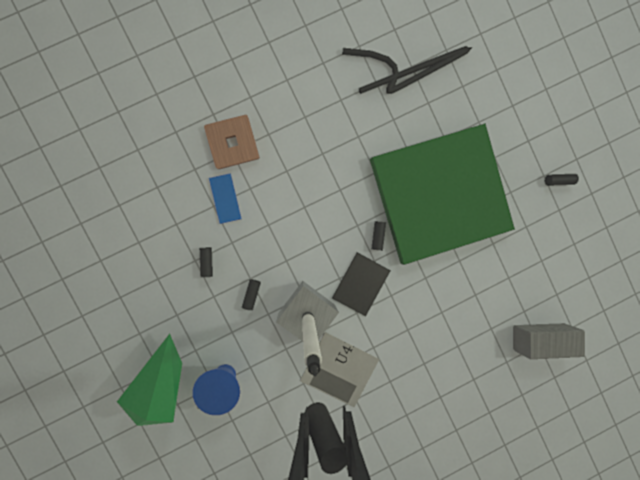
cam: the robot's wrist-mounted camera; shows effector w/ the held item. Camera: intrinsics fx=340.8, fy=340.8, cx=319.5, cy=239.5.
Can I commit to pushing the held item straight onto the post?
Not yet. Swing the held item's tail end 11° left and 10° towards the camera, pivoting on its leading end. Shift the held item 1.8 mm right and 6.5 mm towards the camera. Then slide it straight on.

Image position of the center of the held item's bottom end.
(315, 413)

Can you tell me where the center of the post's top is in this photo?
(314, 374)

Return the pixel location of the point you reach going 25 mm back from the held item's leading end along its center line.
(331, 453)

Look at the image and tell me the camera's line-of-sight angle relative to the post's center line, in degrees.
23°

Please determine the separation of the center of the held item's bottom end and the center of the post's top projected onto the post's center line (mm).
28.2 mm

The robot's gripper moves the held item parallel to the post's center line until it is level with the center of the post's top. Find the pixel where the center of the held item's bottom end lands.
(312, 386)
